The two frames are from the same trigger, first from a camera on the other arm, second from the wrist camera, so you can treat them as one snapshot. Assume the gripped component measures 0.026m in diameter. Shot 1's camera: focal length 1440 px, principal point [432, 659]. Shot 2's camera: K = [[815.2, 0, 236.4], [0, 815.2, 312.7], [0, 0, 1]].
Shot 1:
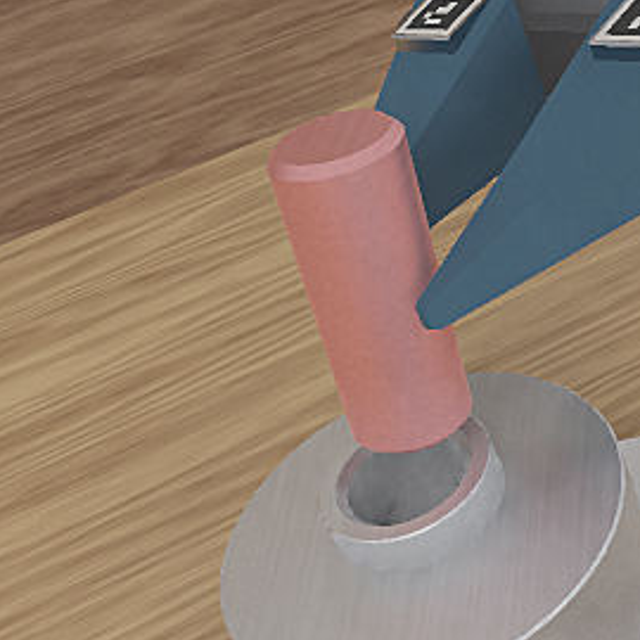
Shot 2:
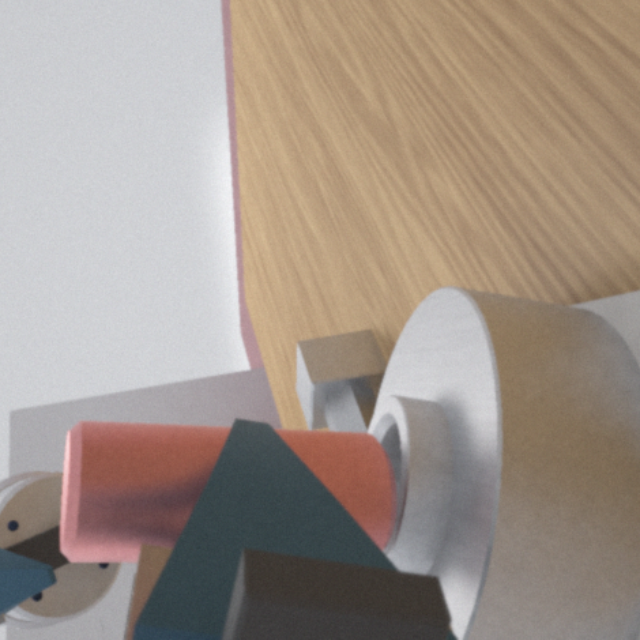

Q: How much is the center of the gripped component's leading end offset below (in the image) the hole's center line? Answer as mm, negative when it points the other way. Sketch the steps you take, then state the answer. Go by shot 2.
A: Tip at [373, 497], hole at [379, 481]
Gap along the axis ≈ 3.6 mm
Pushed straight in, it lands at [390, 499]
Its miss has a component of 15.9 px toward the bottom of the picture
Scale that way ≈ 4.82 px/mm
Offset = 15.9 / 4.82 = 3.3 mm
Final answer: 3.3
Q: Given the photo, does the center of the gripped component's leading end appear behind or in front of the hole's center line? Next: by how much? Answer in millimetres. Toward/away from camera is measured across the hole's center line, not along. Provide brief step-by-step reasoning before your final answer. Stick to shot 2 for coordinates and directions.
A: Shot 2: tip at [373, 497], hole at [379, 481]
Shot 1: tip at [413, 422], hole at [402, 471]
Let g be the gap along the axis, d the offset away from shot 2's camera, and s the offset downward in shot 2
s ≈ 3.3 mm
In shot 2 it looks 0.7 mm out along the axis: 0.96 g + 0.27 d = 0.7
In shot 1 it looks 7.9 mm out along the axis: 0.78 g - 0.58 d - 0.23 s = 7.9
Solving: g = 3.6 mm, d = -10.1 mm
Final answer: 10.1 mm in front
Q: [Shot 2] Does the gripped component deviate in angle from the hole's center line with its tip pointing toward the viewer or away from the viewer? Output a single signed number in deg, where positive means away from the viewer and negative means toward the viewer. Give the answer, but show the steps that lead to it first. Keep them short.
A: If it were straight, the gripped component would be seen about 75° from end-on
It's seen about 67° from end-on
Its tail end leans 75 - 67 = 8° toward the viewer, so its tip points away from the viewer
Final answer: 8
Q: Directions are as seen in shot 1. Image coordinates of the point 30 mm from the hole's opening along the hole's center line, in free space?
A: [345, 362]
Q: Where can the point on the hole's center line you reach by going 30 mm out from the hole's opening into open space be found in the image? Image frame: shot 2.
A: [243, 461]
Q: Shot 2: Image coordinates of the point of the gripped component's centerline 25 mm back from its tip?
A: [256, 494]
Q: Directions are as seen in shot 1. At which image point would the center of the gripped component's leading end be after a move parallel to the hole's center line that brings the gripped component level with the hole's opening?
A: [419, 434]
